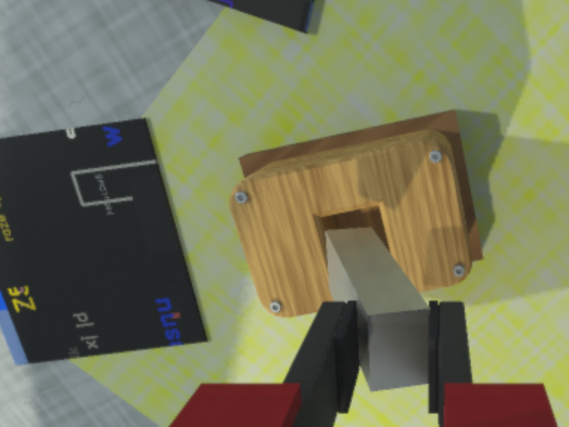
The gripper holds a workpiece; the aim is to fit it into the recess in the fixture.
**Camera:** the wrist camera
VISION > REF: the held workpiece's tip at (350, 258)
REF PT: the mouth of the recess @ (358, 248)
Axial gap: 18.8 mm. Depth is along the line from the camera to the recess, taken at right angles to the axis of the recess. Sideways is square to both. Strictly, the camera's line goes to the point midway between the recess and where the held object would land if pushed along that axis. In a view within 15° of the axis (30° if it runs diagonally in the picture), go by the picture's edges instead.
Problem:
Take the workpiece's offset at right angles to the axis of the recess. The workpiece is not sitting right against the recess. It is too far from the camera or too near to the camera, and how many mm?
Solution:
Too near to the camera, by 1 mm.
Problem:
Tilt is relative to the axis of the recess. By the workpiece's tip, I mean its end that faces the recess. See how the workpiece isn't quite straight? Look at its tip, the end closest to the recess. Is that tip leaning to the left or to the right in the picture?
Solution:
Left
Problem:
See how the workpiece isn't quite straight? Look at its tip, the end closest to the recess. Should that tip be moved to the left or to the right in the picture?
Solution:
Right
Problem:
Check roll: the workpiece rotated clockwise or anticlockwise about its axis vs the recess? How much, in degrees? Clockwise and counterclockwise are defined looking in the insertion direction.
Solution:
11.6° clockwise
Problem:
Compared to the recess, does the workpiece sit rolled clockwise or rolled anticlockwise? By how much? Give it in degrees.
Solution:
11.6° clockwise
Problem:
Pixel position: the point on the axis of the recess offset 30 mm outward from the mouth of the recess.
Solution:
(347, 274)
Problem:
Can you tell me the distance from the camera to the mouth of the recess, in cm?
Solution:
23.0 cm
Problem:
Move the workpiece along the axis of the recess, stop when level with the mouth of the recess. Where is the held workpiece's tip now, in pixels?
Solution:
(356, 243)
